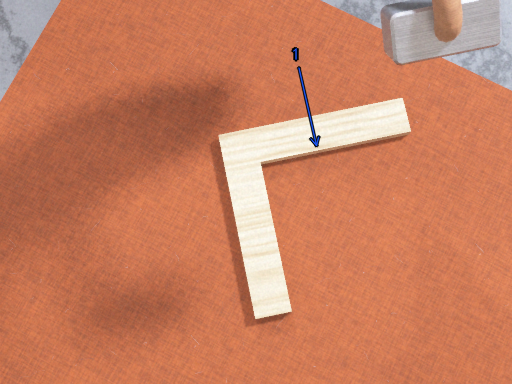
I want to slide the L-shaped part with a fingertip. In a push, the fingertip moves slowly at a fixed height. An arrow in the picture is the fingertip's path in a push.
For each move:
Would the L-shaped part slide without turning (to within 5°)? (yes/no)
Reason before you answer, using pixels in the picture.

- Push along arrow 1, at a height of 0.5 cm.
Center of mass: [289, 180]
Path: [298, 67] to [316, 145]
Looking along the push, its line passes 2.8 cm left of the center of mass.
Pushing on the left turns it clockwise.
Answer: no
